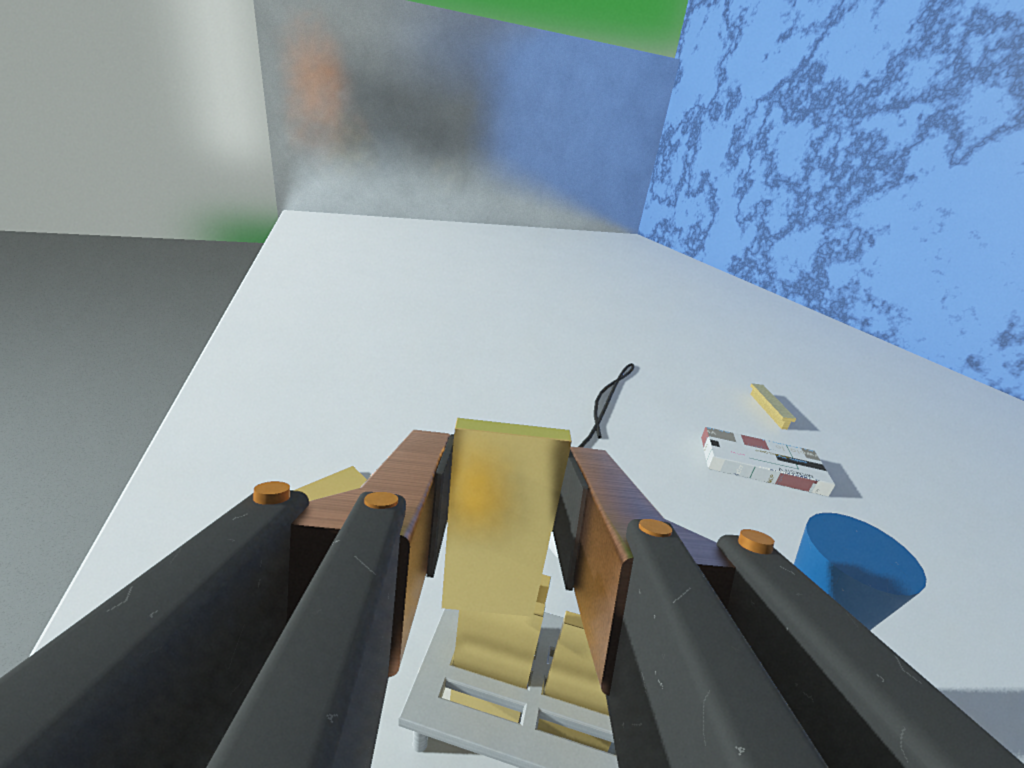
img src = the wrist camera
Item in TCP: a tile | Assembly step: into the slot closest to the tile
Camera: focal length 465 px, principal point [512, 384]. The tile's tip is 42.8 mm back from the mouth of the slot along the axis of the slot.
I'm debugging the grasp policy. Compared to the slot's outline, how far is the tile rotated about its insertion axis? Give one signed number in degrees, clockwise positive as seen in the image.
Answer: -13°

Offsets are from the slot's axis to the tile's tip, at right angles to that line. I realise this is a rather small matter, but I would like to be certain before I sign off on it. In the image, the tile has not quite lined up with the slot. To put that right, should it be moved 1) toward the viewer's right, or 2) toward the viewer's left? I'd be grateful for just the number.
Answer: 1

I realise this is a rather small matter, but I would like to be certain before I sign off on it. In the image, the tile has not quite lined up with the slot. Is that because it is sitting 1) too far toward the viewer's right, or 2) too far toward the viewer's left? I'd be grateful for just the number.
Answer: 2

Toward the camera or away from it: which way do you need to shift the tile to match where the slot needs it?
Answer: Toward

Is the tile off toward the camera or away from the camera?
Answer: away from the camera
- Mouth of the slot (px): [482, 700]
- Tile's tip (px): [487, 605]
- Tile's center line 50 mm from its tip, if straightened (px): [507, 469]
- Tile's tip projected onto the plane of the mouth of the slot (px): [475, 689]
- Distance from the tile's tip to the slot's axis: 4 mm
